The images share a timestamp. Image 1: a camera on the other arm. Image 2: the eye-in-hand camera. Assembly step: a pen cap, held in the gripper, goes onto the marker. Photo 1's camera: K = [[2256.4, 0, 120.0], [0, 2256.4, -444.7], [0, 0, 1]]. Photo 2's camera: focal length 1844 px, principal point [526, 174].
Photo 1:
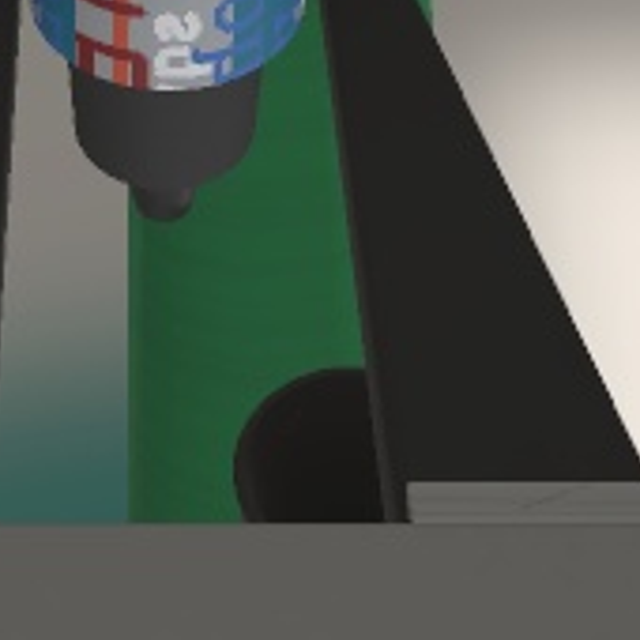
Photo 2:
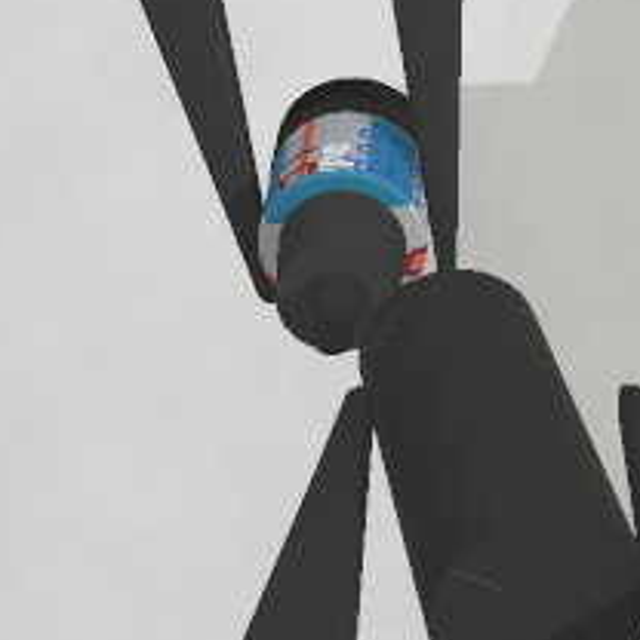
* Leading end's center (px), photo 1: [343, 459]
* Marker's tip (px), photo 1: [163, 199]
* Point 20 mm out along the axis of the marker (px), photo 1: [160, 378]
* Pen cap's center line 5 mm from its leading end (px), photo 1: [351, 499]
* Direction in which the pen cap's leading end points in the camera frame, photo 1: [-0.18, -0.83, -0.53]
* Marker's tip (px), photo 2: [331, 337]
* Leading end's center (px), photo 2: [449, 349]
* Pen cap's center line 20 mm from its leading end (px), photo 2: [492, 471]
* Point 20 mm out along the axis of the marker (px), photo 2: [318, 447]
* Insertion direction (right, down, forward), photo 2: [-0.03, -0.43, 0.90]
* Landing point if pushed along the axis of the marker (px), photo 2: [450, 251]
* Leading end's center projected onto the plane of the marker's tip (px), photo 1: [356, 287]
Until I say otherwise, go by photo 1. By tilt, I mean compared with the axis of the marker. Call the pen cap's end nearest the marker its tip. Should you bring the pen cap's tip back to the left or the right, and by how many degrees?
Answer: The right, 10°
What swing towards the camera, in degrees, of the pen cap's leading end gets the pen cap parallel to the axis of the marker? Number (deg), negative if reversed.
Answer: -2
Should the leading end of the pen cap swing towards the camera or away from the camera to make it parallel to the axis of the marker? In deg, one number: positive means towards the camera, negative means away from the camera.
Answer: -2
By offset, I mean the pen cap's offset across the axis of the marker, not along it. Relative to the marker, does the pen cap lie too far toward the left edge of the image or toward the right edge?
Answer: It lies too far toward the right edge.
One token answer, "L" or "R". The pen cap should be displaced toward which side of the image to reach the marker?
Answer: L
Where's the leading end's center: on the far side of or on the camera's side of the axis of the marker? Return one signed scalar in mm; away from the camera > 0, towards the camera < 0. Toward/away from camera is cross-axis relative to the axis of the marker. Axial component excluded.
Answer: -6.8
